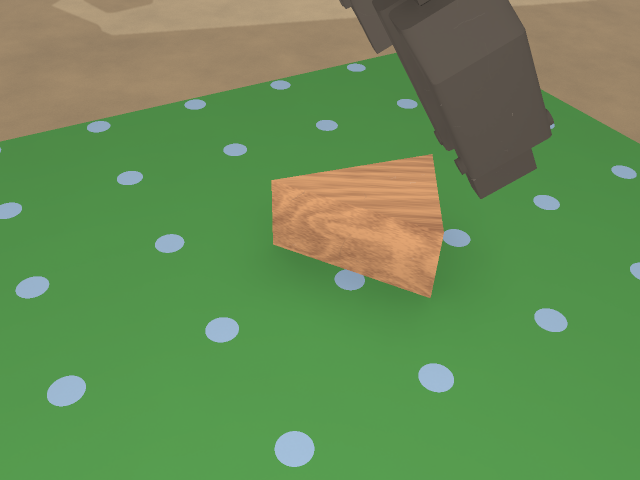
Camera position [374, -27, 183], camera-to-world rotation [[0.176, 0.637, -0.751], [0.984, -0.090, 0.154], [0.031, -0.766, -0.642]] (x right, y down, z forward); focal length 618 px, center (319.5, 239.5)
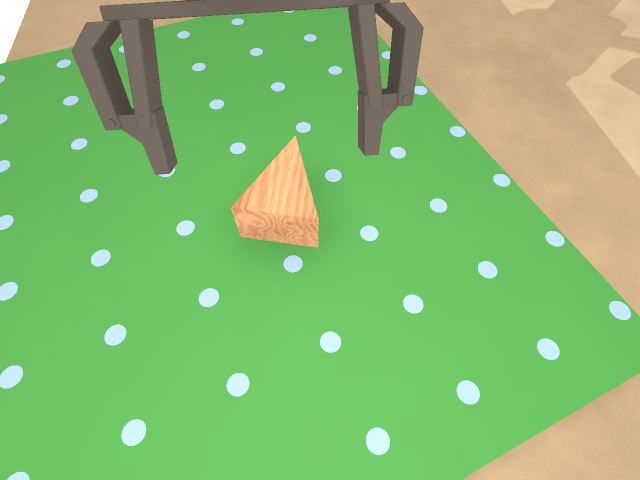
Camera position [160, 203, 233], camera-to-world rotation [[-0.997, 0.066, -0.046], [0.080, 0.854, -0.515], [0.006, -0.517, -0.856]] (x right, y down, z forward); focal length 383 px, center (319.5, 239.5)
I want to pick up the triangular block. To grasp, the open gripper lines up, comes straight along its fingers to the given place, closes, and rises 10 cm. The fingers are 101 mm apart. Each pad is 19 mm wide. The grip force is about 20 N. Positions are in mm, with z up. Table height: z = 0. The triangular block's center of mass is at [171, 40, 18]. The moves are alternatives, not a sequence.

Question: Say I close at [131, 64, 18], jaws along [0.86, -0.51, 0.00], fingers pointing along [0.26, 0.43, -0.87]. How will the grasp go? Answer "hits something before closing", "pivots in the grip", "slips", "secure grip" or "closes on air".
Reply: hits something before closing

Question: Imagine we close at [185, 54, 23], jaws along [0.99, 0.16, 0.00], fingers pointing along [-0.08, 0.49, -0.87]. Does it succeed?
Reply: Yes.

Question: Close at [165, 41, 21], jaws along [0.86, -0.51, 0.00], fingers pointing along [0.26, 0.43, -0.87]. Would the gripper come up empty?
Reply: No.
